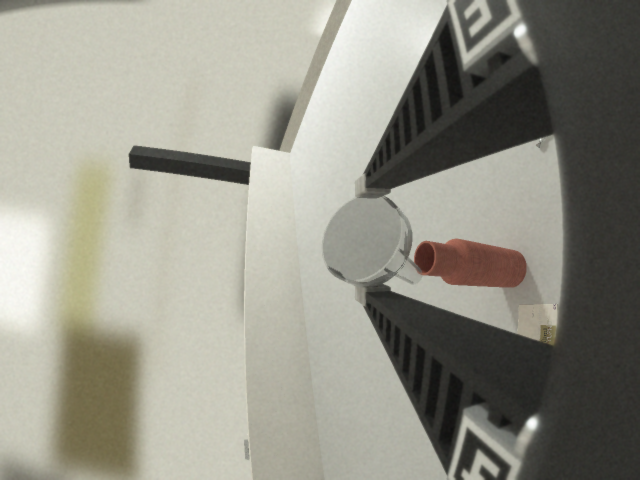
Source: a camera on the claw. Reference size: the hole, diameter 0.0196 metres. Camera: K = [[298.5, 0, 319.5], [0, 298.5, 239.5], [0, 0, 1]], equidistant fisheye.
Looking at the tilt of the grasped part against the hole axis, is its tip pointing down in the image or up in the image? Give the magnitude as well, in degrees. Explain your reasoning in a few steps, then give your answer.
Tip at (413, 275)
50 mm back along its center line: (373, 245)
If it were straight, that would be at (336, 268)
The difference has a component of 26.3 px up in the image
At about 2.09 px/mm, that's 26.3 / 2.09 = 12.6 mm
Its rear end leans asin(12.6 / 50) = 15° that way, so its tip points down in the image
Final answer: down, 15 deg
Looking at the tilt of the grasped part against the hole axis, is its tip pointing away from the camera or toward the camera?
away
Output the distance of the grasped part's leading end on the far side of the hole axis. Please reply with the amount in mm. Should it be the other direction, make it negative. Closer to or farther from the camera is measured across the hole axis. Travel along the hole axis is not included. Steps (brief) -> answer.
Tip at (413, 275), hole at (424, 257)
Gap along the axis ≈ 15.4 mm
Pushed straight in, it lands at (432, 277)
Its miss has a component of 10.5 px toward the camera
Scale that way ≈ 1.03 px/mm
Offset = 10.5 / 1.03 = 10.2 mm
Final answer: -10.2
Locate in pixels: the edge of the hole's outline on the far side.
(415, 257)
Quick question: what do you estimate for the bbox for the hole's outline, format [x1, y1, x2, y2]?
[415, 242, 434, 273]
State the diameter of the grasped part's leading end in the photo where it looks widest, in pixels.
19 px
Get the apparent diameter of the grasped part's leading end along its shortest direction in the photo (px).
16 px
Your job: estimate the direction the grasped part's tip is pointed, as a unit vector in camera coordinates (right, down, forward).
[0.61, 0.36, 0.70]
